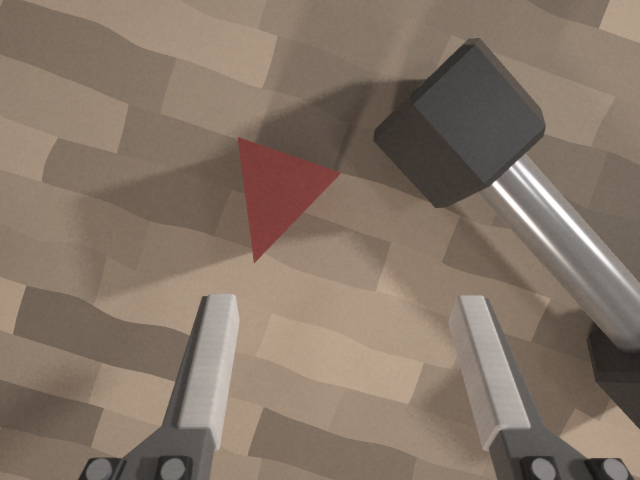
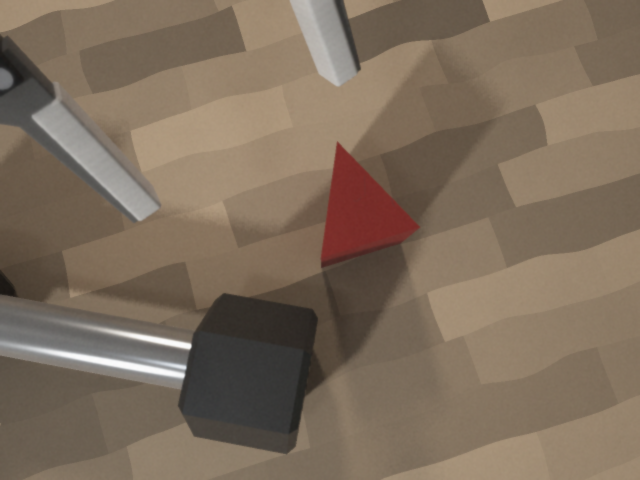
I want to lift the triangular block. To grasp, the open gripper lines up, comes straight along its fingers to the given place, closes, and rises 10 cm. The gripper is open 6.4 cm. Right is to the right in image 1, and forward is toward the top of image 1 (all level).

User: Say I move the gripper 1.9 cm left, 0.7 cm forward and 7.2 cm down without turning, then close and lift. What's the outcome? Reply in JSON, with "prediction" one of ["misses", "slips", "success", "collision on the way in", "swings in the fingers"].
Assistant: {"prediction": "success"}
